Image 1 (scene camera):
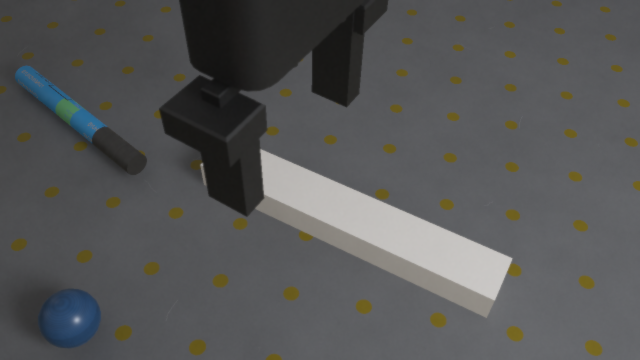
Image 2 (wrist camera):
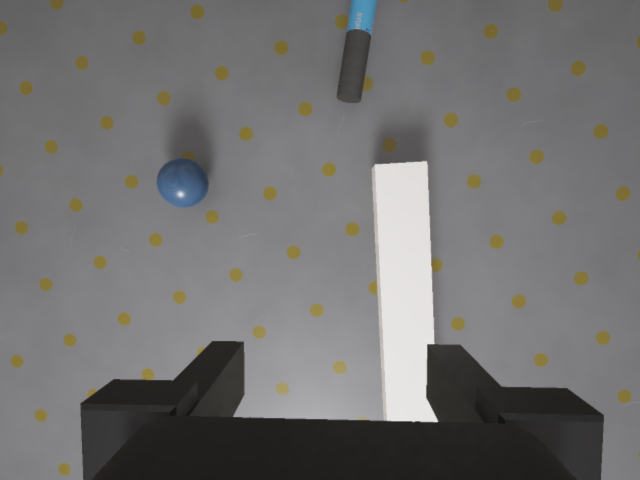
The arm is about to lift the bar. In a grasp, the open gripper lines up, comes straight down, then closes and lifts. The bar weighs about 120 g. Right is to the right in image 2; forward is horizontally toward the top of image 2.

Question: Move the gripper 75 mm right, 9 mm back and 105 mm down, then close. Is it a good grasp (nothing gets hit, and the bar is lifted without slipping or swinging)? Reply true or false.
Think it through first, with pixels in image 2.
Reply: Open fingertips: (395, 317) and (500, 318)
Their height above the table: 7 mm
Way in: a finger hits the bar at (382, 335).
Answer: false
